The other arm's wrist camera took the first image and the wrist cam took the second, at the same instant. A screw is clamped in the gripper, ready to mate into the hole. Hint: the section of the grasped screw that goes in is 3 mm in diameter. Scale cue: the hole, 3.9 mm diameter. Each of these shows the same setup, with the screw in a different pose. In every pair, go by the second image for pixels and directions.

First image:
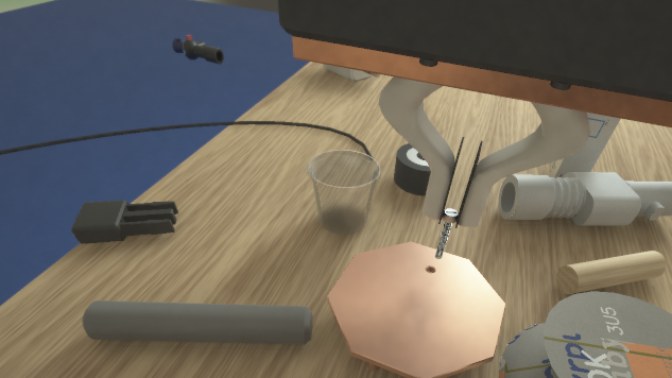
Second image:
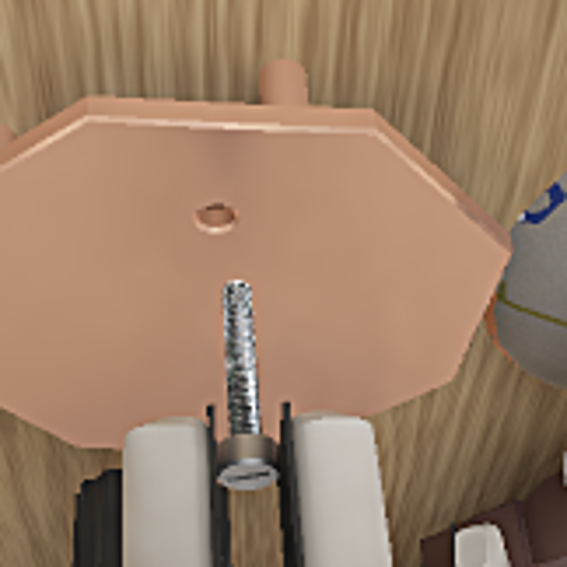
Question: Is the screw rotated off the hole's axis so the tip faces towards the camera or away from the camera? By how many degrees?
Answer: 2.3° away

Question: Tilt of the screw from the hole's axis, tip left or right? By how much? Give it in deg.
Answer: 0.5° left
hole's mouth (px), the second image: [216, 219]

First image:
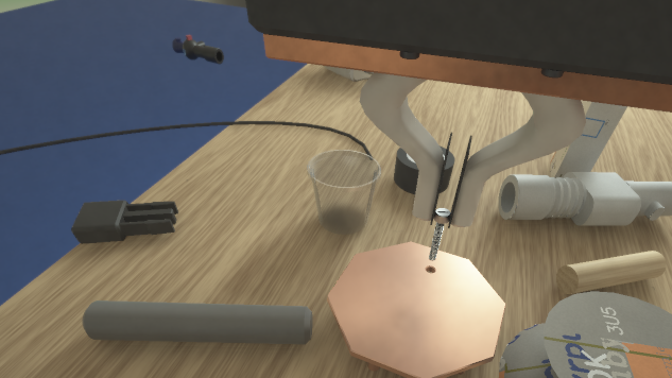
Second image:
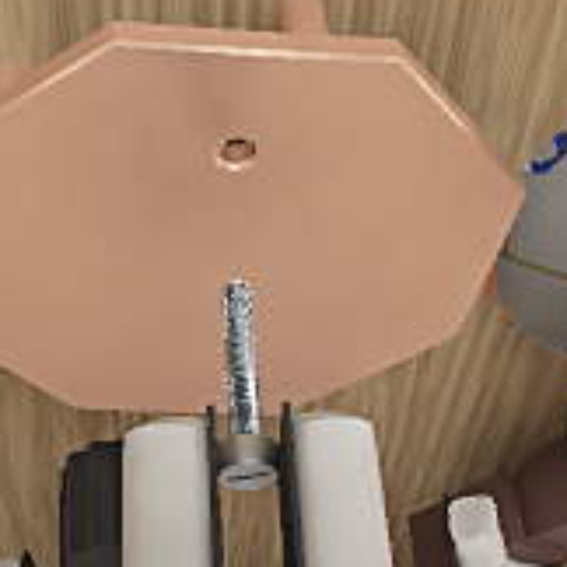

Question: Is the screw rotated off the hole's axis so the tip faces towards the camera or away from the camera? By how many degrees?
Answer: 1.7° away

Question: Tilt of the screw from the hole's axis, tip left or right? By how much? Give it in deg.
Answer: 1.1° right
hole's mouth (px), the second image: [236, 154]
